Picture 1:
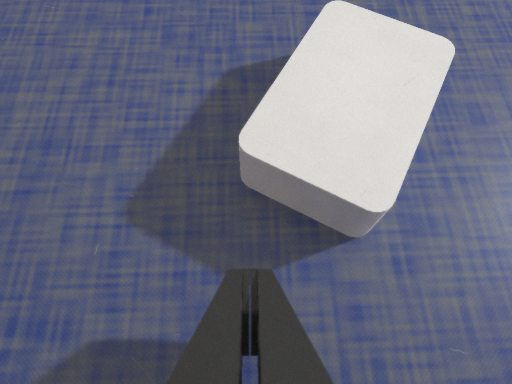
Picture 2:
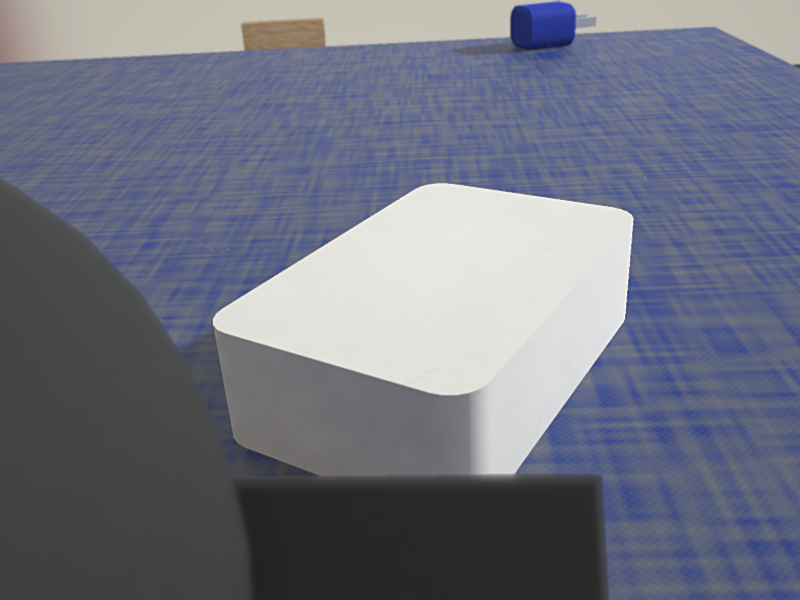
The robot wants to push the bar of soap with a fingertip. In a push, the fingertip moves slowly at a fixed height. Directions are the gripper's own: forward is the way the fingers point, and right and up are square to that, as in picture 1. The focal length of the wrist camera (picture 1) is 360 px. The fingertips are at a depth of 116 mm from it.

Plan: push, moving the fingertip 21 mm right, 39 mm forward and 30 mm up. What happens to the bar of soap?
It slides along with almost no turn.
